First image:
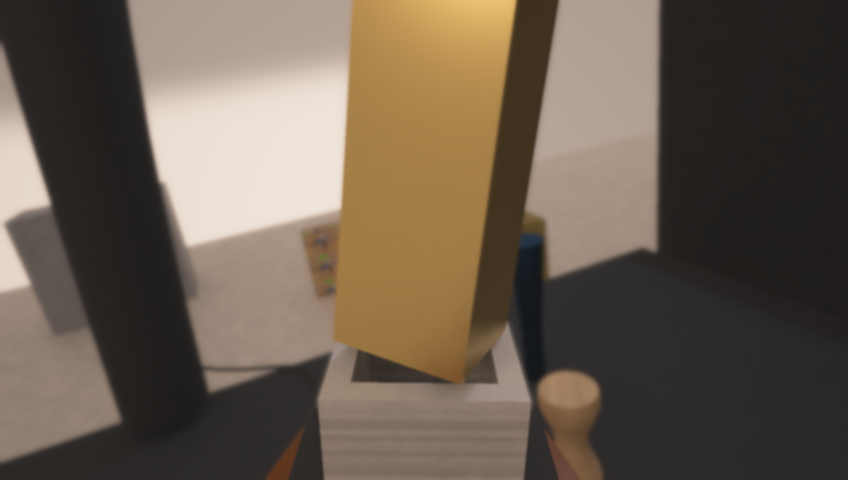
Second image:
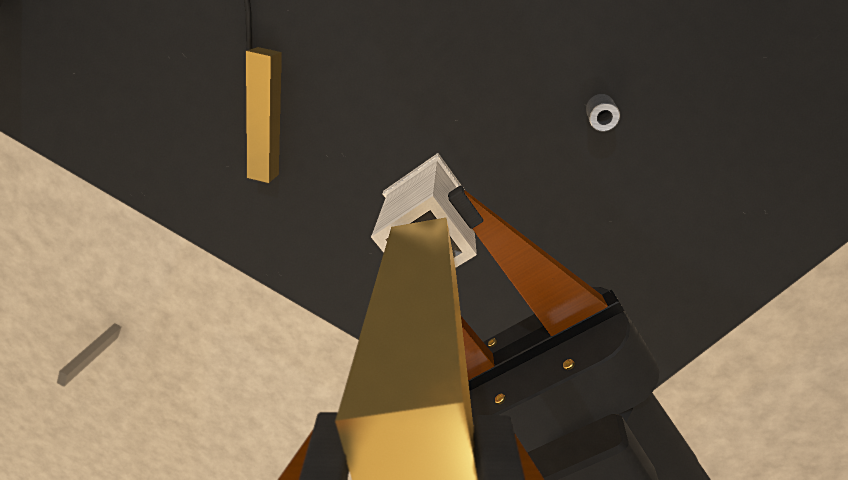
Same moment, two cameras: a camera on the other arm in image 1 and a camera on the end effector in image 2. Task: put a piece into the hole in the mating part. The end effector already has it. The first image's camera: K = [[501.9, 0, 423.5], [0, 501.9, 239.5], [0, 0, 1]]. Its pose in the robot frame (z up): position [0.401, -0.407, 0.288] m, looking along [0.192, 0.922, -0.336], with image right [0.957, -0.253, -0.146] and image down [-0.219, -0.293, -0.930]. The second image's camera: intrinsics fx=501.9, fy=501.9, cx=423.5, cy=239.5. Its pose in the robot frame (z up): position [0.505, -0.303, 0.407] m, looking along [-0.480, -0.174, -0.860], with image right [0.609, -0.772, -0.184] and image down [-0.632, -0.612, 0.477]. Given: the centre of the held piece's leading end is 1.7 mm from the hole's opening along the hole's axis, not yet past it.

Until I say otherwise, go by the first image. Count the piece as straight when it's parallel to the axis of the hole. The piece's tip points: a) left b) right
a
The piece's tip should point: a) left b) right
b
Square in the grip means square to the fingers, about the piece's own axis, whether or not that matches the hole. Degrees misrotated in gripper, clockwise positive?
-12°
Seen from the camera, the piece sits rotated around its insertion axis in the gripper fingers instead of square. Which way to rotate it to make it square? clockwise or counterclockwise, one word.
clockwise
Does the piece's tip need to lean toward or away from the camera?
It needs to lean away from the camera.
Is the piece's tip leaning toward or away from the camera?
It's leaning toward the camera.
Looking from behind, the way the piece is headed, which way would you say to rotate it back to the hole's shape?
Counterclockwise.
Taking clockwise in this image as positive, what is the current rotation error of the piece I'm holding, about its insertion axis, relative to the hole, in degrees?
+25°
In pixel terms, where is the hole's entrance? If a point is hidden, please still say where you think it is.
(424, 342)
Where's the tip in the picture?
(424, 333)
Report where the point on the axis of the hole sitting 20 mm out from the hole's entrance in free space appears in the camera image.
(425, 225)
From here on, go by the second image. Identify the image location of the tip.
(423, 248)
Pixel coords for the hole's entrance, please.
(423, 246)
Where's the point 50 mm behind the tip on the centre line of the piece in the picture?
(420, 305)
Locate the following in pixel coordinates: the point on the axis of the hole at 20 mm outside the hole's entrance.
(420, 270)
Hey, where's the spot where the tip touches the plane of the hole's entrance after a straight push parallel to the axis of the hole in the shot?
(424, 246)
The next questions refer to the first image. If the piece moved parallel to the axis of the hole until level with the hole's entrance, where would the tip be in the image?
(424, 343)
